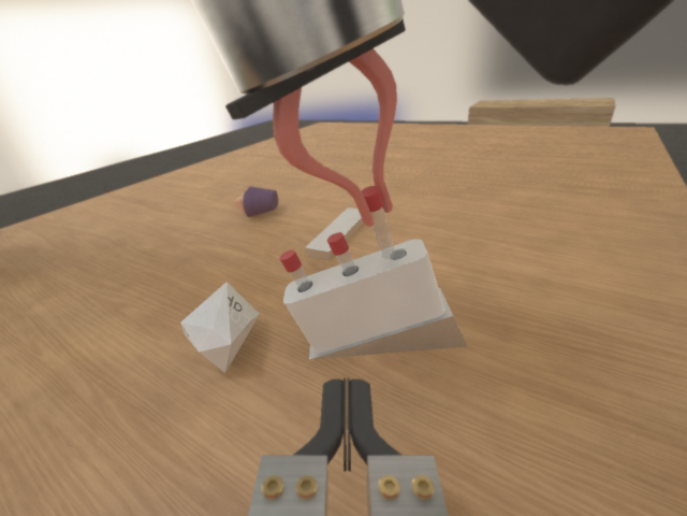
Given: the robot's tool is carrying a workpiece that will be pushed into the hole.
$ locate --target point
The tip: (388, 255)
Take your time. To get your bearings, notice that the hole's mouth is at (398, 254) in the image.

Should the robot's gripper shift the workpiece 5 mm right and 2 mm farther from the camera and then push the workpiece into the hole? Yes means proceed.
No. Swing the workpiece's tail end 3° left and 8° farther from the camera, pivoting on its tip. Then make that move, and slide it straight in.
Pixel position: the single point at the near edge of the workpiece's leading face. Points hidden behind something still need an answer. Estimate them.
(390, 258)
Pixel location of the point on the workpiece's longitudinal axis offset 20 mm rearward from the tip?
(381, 229)
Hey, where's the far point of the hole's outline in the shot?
(396, 249)
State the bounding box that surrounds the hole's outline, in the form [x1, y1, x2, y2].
[389, 248, 406, 259]
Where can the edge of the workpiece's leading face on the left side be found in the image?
(382, 256)
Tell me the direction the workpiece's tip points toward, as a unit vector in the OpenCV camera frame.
[0.31, 0.73, 0.61]
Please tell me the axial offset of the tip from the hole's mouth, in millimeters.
3
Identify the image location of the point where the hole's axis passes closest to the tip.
(396, 250)
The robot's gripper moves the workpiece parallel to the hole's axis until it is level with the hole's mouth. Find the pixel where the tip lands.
(390, 258)
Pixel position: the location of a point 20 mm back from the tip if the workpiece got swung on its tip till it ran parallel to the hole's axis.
(378, 227)
